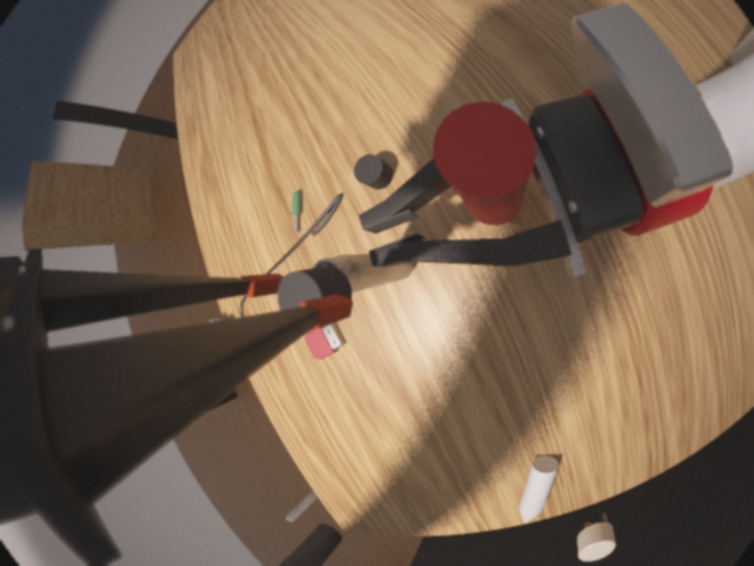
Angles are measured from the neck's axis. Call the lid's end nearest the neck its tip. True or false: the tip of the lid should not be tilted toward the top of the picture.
True

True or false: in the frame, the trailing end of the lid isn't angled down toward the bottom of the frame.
False

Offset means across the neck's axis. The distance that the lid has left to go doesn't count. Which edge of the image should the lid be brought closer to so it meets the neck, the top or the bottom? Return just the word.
top

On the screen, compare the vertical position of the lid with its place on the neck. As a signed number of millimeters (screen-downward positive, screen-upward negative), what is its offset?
+7.2 mm

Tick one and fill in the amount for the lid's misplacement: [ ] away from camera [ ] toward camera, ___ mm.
Toward camera, 2.4 mm

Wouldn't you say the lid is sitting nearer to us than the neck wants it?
Yes

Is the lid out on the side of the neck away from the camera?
No
